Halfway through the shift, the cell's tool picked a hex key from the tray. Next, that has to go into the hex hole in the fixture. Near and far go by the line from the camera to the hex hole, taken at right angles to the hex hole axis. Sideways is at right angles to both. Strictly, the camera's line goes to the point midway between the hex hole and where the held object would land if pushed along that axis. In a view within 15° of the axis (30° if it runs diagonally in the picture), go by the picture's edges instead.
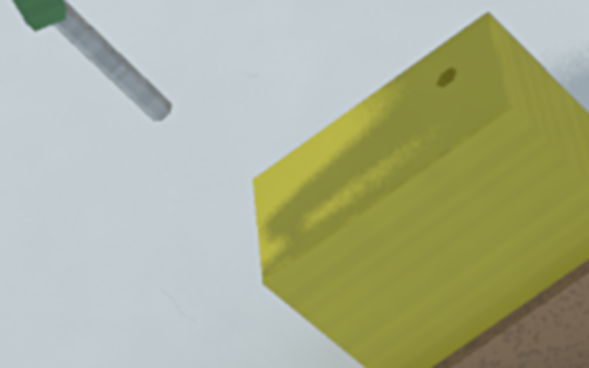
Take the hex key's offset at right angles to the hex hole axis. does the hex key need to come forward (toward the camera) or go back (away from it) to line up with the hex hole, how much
forward, 10.2 mm

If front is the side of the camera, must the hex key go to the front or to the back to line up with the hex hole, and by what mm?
To the front, 10.2 mm.

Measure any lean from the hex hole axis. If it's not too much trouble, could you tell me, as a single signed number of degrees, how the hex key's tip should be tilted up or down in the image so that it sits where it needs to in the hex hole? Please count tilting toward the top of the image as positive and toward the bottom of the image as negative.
+3°

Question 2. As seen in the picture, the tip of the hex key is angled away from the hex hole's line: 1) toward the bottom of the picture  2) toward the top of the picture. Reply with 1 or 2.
1

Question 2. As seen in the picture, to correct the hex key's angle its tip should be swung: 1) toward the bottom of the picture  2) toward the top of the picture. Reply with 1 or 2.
2

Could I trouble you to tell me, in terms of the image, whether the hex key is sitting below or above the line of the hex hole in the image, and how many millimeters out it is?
Below, 29.6 mm
